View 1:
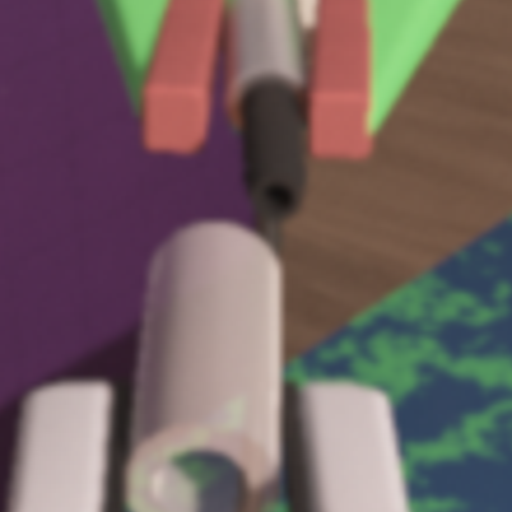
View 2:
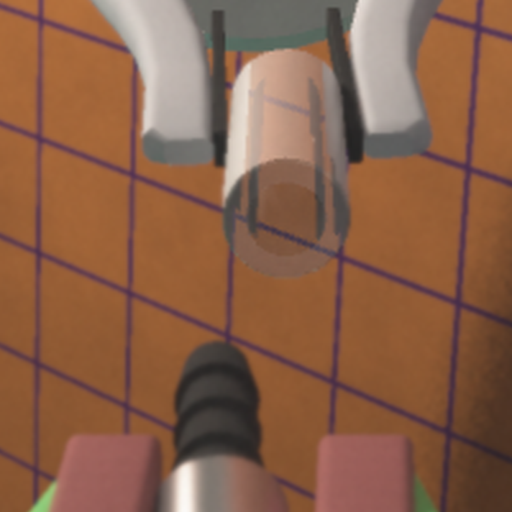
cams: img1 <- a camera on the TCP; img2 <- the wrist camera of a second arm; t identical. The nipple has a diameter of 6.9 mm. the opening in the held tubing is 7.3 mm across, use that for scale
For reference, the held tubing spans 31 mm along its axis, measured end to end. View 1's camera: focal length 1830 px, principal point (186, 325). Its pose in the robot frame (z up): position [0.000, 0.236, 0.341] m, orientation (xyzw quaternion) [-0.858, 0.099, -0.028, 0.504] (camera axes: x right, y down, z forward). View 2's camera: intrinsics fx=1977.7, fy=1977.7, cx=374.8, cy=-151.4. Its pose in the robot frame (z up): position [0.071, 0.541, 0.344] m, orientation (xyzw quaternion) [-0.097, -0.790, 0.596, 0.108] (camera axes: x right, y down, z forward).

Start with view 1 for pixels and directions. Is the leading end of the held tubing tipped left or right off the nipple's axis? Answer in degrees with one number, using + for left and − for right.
-3
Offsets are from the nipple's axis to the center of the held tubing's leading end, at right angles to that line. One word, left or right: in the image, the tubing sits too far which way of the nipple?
left
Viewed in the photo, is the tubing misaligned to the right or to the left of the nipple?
Left
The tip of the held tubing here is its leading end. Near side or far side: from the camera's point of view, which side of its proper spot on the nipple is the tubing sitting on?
Near side
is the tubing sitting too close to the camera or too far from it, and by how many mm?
too close to the camera, 3.9 mm
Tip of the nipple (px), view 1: (277, 198)
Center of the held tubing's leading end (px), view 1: (214, 278)
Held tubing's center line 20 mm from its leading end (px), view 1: (207, 403)
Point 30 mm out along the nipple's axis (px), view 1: (291, 359)
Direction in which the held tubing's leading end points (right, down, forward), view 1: [0.04, -0.53, 0.85]
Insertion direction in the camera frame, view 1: [0.00, -0.53, 0.85]
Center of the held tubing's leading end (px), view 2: (286, 219)
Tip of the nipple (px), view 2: (216, 370)
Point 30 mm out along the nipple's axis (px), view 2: (213, 220)
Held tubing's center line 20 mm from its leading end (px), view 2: (286, 139)
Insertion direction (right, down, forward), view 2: [0.09, 0.22, -0.97]
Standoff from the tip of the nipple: 21.8 mm
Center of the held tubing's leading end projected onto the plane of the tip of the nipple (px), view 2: (298, 328)
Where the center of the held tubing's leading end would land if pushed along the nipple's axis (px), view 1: (212, 168)
